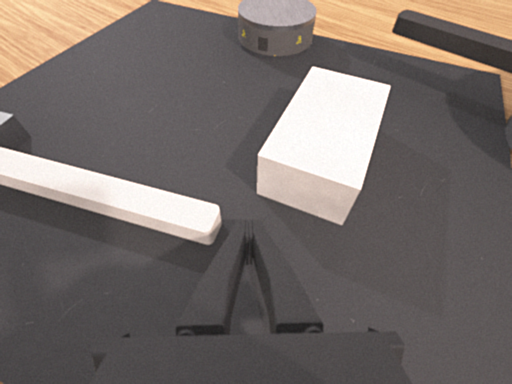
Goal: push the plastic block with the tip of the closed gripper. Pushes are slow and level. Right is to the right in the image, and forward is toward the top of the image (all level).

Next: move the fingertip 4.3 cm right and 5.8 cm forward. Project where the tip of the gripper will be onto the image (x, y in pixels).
(310, 161)

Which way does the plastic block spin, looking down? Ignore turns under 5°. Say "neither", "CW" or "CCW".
neither

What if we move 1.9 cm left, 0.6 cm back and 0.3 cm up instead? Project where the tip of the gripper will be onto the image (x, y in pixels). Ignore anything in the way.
(216, 238)

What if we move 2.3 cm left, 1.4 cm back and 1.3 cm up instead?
(204, 243)

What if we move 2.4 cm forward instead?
(249, 199)

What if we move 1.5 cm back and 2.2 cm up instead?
(248, 238)
